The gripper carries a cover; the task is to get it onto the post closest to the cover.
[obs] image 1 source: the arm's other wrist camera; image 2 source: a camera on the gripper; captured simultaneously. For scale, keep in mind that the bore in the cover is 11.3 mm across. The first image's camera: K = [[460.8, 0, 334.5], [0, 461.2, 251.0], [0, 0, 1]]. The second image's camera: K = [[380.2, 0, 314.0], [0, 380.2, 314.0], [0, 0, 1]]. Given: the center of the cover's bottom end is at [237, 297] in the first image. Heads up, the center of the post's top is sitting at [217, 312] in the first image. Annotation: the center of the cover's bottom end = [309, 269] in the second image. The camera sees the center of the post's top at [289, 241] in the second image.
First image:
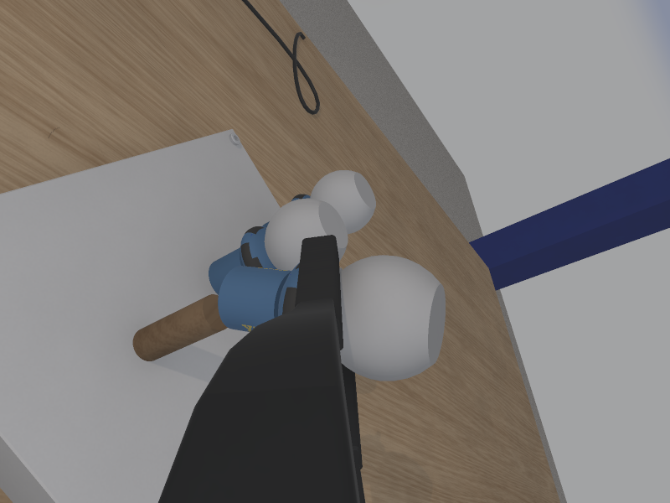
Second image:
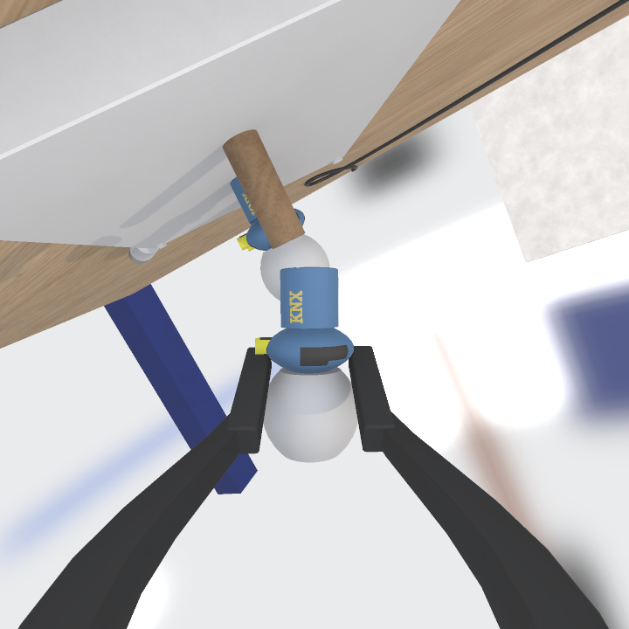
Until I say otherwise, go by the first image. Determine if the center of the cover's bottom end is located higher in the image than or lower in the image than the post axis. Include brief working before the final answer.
Leading end at [237, 297], post at [217, 312]
Gap along the axis ≈ 9.7 mm
Pushed straight on, it lands at [211, 309]
Its miss has a component of 4.7 px up in the image
Scale that way ≈ 3.64 px/mm
Offset = 4.7 / 3.64 = 1.3 mm
So: Higher
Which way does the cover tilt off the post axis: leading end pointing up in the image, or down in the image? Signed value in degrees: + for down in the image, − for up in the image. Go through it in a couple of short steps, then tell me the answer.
Leading end at [237, 297]
50 mm back along its center line: [424, 322]
If it were straight, that would be at [403, 218]
The difference has a component of 103.2 px down in the image
At about 4.58 px/mm, that's 103.2 / 4.58 = 22.5 mm
Its back end leans asin(22.5 / 50) = 27° that way, so its leading end points up in the image
So: -27
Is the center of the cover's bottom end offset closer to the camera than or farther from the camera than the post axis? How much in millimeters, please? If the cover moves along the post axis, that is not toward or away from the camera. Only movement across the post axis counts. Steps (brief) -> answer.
The first image: leading end at [237, 297], post at [217, 312]
The second image: leading end at [309, 269], post at [289, 241]
Let g be the gap along the axis, d the offset away from the first image's camera, and s the offset downward in the first image
s ≈ -1.3 mm
In the first image it looks 6.2 mm out along the axis: 0.75 g + 0.67 d = 6.2
In the second image it looks 9.7 mm out along the axis: 1.0 g + 0.01 d = 9.7
Solving: g = 9.7 mm, d = -1.6 mm
So: Closer, 1.6 mm
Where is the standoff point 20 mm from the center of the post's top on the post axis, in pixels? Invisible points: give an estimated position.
[271, 286]
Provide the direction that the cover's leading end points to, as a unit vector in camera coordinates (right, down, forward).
[-0.91, -0.07, 0.41]
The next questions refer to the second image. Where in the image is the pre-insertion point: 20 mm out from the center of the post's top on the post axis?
[319, 303]
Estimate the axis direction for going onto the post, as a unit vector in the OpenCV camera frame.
[-0.43, -0.88, -0.19]
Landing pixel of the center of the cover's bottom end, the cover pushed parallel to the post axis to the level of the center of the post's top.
[294, 238]
